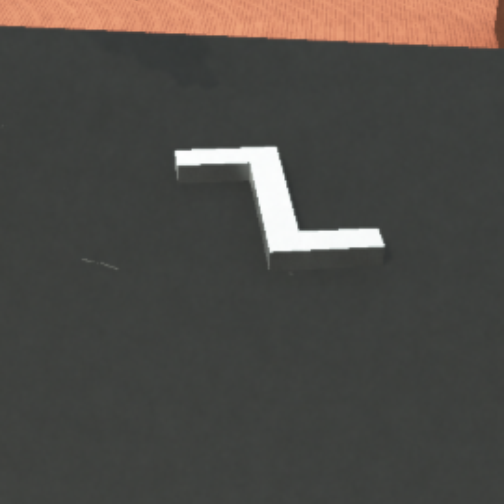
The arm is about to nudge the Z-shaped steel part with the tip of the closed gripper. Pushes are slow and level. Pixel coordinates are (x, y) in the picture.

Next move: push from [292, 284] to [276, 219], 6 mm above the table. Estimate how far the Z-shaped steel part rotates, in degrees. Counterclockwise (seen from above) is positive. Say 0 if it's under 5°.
0
